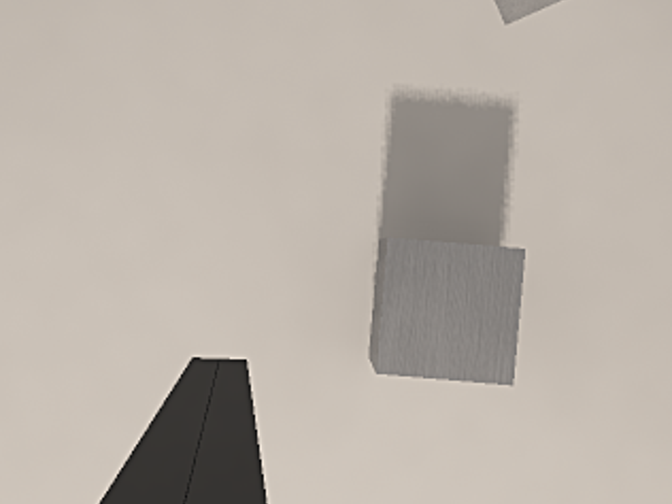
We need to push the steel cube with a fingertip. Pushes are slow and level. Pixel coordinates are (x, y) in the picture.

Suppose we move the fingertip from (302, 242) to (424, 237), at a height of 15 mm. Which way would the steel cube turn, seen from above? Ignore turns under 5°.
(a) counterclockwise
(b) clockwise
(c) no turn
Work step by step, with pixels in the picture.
In the picture, it goes mostly right.
The center of mass is at (441, 307).
The push's line passes above the center of mass.
Pushing right, above the center of mass, turns it clockwise.
Answer: b
